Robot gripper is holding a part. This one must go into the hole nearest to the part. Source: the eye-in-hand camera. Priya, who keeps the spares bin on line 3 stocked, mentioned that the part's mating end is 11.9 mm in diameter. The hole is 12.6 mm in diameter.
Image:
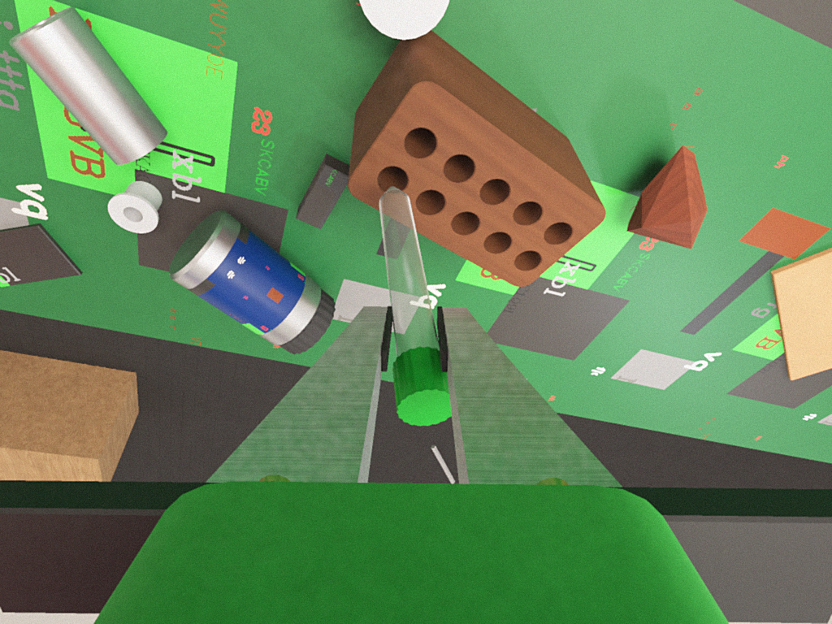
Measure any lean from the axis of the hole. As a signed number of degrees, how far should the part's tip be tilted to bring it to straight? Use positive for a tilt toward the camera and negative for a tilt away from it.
+3°
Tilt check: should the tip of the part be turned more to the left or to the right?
right
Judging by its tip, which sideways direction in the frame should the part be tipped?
Right
